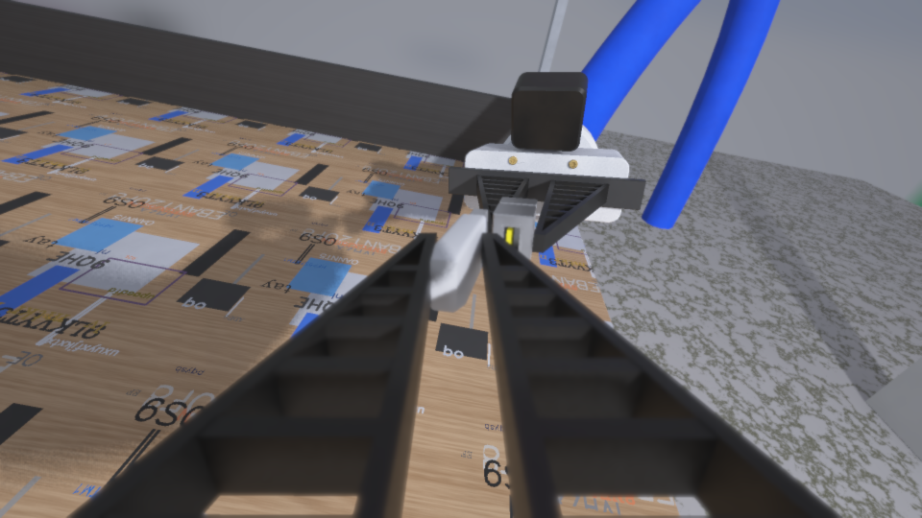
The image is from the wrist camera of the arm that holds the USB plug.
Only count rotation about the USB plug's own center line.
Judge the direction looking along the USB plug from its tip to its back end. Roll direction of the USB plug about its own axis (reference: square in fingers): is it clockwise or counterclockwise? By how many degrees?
1° counterclockwise
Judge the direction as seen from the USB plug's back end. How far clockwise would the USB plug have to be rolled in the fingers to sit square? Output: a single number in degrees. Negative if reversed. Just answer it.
-1
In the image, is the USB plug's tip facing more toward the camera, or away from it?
away
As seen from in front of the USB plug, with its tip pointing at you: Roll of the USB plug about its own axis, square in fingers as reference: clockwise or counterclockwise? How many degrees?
1° counterclockwise
